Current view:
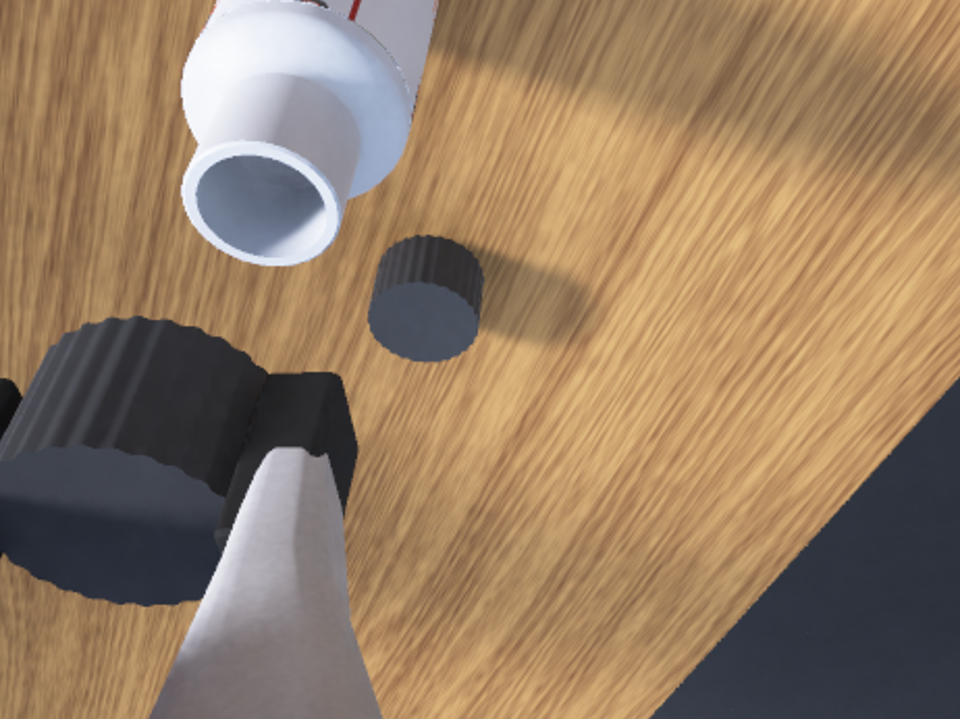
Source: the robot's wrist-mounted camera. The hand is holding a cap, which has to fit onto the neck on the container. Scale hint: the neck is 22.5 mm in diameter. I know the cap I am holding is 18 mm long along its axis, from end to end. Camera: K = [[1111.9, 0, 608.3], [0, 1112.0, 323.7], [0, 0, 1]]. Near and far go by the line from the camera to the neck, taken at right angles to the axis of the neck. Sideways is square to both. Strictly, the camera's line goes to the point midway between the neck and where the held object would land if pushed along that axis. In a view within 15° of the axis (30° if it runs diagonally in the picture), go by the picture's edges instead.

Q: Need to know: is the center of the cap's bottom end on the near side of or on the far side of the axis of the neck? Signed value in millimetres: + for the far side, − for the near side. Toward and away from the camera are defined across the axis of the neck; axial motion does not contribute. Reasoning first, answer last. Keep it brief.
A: Leading end at x=165, y=403, neck at x=261, y=208
Gap along the axis ≈ 42.2 mm
Pushed straight on, it lands at x=250, y=184
Its miss has a component of 18.6 px to the near side
Scale that way ≈ 5.41 px/mm
Offset = 18.6 / 5.41 = 3.4 mm
Final answer: -3.4
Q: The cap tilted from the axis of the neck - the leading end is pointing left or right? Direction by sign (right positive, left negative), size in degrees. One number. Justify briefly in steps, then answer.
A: Leading end at x=165, y=403
10 mm back along its center line: x=139, y=472
If it were straight, that would be at x=139, y=472
The difference has a component of 0.0 px right
At about 9.96 px/mm, that's 0.0 / 9.96 = 0.0 mm
Its back end leans asin(0.0 / 10) = 0° that way
Final answer: 0
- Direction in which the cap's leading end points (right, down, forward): [-0.01, -0.68, 0.73]
